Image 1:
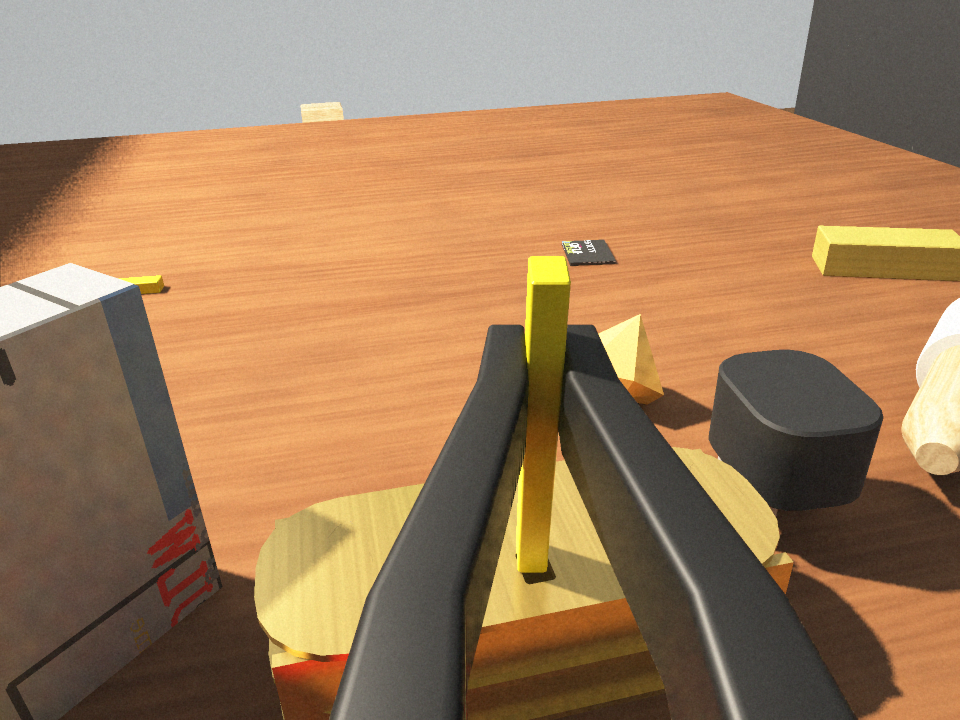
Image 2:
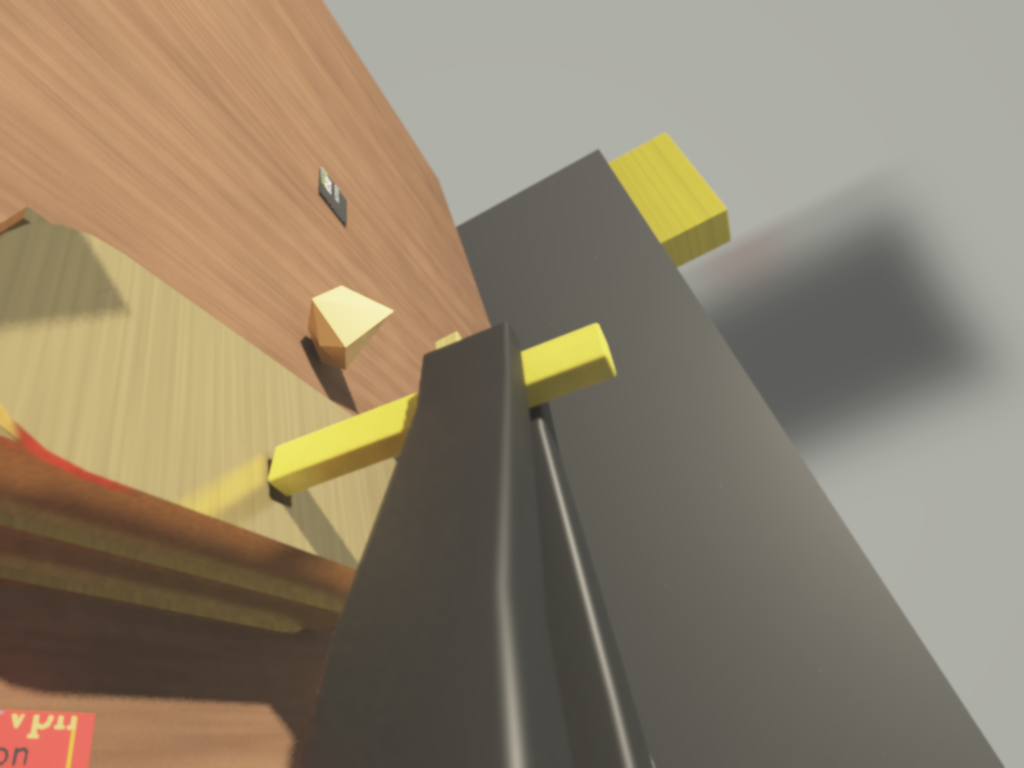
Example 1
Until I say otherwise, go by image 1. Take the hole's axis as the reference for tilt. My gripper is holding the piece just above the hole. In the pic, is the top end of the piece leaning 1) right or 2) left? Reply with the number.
1
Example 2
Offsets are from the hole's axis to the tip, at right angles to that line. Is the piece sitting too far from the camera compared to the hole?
Yes
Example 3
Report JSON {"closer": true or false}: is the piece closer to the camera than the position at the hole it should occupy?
{"closer": false}
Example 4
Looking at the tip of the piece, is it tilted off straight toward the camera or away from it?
Away
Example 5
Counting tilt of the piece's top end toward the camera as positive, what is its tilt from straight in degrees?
6°
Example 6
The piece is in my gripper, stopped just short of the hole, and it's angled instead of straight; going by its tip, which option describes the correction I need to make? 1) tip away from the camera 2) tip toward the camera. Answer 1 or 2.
2
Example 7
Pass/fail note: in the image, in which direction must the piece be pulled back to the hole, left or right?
Right
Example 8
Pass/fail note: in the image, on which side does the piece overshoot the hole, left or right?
Left
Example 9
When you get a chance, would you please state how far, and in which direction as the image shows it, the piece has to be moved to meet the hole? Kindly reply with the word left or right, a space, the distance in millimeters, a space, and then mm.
right 0.9 mm
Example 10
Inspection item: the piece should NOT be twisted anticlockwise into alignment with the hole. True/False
False
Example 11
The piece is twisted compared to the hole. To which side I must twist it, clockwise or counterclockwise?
Counterclockwise
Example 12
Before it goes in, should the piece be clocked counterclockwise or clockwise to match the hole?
counterclockwise
